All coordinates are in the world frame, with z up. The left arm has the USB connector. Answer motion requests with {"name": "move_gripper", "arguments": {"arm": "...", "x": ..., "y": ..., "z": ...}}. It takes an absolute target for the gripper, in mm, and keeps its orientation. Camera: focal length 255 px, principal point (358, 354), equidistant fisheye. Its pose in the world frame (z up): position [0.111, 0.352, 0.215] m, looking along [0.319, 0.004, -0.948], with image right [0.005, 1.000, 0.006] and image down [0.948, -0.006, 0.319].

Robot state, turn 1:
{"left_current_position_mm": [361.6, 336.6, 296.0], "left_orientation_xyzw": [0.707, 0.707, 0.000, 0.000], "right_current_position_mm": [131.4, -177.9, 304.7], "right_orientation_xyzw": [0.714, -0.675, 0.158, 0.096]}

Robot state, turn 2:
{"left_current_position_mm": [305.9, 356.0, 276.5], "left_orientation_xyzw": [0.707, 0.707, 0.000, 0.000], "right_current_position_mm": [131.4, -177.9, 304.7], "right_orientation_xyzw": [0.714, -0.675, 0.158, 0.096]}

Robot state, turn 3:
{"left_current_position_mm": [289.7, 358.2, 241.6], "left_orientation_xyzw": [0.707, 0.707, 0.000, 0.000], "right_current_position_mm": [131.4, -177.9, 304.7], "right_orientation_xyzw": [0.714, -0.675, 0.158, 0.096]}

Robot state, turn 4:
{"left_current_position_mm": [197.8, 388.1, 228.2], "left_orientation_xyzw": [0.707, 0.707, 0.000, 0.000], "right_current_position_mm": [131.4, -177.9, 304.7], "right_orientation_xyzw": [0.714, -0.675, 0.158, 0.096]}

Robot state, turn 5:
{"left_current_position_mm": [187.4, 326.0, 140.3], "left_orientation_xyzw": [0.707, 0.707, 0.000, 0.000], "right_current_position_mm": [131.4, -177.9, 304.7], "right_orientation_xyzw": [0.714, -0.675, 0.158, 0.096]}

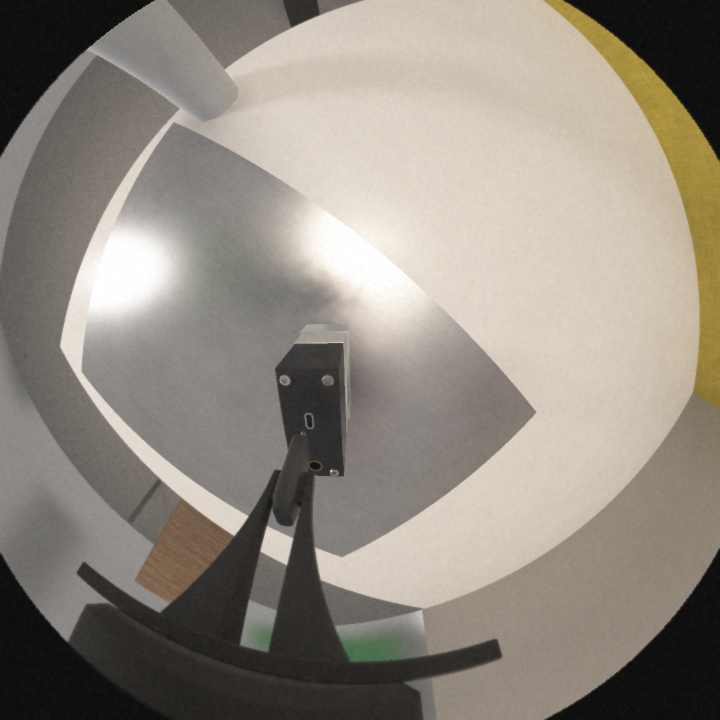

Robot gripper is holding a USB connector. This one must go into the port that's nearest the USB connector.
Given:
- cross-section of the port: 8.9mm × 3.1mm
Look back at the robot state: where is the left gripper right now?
[187.4, 326.0, 140.3]
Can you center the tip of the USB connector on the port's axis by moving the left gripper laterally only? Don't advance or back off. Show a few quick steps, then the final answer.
Now at [187.4, 326.0, 140.3]
Move by [-0.1, 0.1, 0.0]
x: 187.4 - 0.1 = 187.3
y: 326.0 + 0.1 = 326.1
z: 140.3 + 0.0 = 140.3
Final answer: {"name": "move_gripper", "arguments": {"arm": "left", "x": 187.3, "y": 326.1, "z": 140.3}}
